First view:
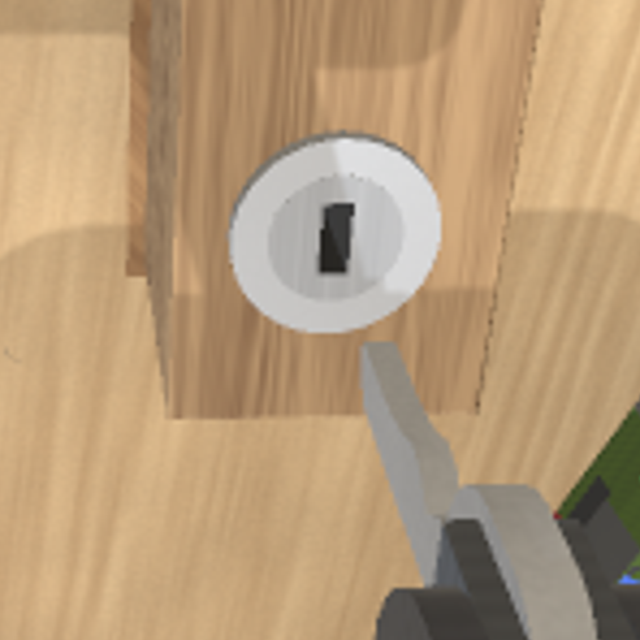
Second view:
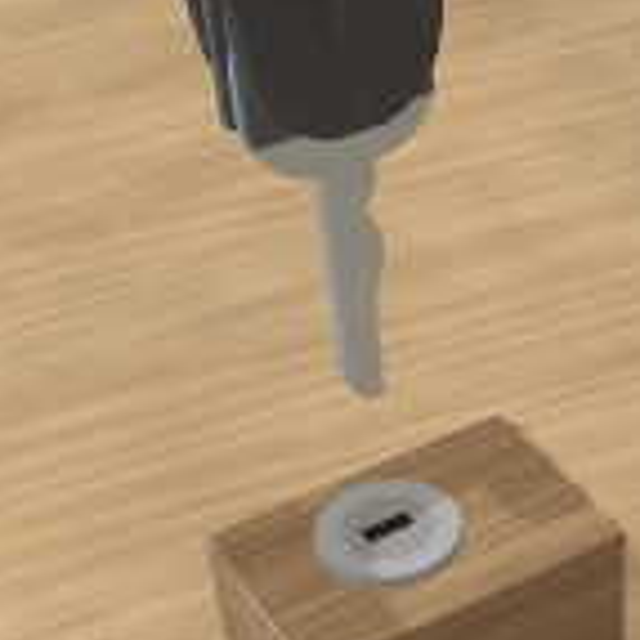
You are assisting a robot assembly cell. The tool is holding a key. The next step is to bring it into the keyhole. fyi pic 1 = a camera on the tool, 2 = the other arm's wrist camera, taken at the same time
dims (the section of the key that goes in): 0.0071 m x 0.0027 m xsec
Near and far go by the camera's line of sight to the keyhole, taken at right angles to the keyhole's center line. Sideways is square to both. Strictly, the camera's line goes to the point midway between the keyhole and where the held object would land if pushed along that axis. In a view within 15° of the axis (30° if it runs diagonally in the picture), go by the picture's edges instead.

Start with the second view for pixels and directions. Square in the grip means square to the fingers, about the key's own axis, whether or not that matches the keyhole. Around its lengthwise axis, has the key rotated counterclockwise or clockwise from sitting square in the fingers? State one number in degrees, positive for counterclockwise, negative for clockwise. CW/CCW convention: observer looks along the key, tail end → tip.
0.0
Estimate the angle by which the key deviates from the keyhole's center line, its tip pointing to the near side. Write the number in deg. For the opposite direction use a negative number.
0.0
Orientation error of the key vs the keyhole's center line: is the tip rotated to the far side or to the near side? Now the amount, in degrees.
0.0°
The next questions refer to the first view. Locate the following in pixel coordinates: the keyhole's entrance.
(335, 239)
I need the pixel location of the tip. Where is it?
(377, 352)
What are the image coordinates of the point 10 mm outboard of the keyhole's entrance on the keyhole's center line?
(352, 285)
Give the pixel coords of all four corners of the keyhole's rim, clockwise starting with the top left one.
(323, 204), (354, 203), (347, 274), (316, 274)
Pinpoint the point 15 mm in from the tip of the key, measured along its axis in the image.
(411, 444)
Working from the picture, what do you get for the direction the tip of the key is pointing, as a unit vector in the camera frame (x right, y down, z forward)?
[0.00, -0.57, 0.82]
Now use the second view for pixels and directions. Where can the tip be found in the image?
(372, 391)
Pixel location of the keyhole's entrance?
(387, 527)
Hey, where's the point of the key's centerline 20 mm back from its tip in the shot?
(356, 257)
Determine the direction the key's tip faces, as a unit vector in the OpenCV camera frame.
[0.10, 0.72, 0.68]
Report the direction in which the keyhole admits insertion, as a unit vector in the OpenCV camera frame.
[0.10, 0.72, 0.68]
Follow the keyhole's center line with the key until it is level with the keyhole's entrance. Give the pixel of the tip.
(387, 527)
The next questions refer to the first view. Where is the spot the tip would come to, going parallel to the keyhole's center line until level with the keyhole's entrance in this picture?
(335, 239)
